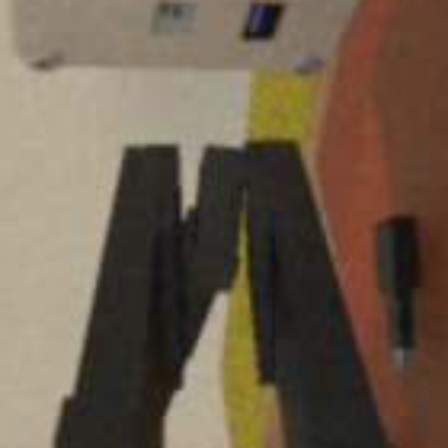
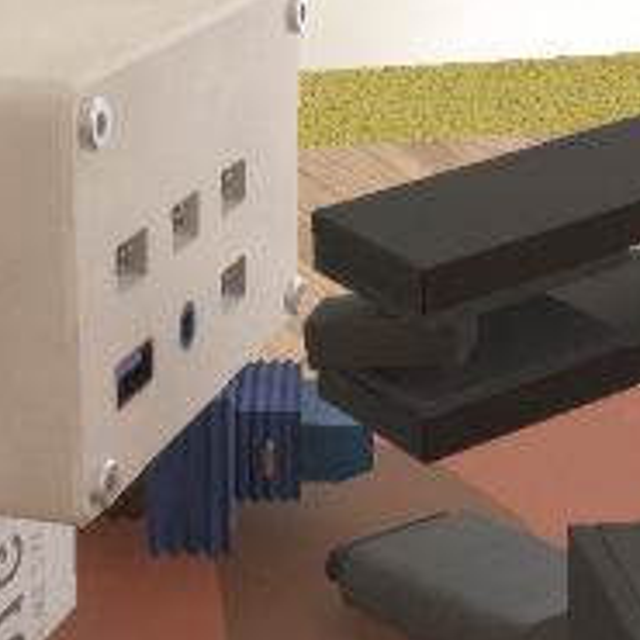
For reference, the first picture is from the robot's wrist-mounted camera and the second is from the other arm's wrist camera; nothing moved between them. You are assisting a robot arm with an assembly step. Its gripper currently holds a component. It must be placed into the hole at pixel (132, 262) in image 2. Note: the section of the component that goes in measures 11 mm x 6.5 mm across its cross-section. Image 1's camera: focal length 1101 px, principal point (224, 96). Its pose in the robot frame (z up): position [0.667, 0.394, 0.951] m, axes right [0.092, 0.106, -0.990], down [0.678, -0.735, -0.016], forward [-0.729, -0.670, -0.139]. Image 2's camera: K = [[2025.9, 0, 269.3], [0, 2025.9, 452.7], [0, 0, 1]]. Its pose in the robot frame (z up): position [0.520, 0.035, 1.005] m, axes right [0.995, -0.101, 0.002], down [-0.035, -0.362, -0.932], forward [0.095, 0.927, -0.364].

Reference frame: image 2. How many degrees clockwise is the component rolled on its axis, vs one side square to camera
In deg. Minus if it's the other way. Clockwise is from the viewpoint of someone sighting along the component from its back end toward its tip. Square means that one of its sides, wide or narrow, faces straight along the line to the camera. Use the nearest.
-18
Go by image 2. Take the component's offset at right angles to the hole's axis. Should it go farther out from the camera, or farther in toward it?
Farther in toward the camera, 2 mm.
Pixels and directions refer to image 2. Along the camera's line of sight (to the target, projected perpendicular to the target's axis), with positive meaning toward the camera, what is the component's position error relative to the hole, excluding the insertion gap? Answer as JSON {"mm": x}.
{"mm": -2}
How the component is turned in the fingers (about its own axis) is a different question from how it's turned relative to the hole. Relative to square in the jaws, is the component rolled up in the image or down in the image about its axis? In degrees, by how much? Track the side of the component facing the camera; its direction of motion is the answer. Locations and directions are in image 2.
Up, 6°
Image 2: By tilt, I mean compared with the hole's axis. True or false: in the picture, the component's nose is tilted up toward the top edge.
False
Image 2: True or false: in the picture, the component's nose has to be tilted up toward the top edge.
True
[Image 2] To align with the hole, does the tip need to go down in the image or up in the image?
Up
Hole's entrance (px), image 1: (172, 19)
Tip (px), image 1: (222, 159)
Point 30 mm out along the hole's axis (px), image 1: (177, 195)
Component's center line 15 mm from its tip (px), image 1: (213, 253)
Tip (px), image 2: (315, 332)
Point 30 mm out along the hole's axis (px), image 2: (361, 282)
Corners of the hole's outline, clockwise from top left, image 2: (115, 248), (146, 225), (148, 276), (117, 300)
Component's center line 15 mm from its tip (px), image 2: (433, 328)
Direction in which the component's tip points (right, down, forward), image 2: [-0.95, 0.02, 0.31]
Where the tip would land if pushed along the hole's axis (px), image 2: (133, 315)
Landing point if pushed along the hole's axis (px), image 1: (215, 20)
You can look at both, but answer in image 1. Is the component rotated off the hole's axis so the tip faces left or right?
Right
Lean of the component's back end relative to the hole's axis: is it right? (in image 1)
No
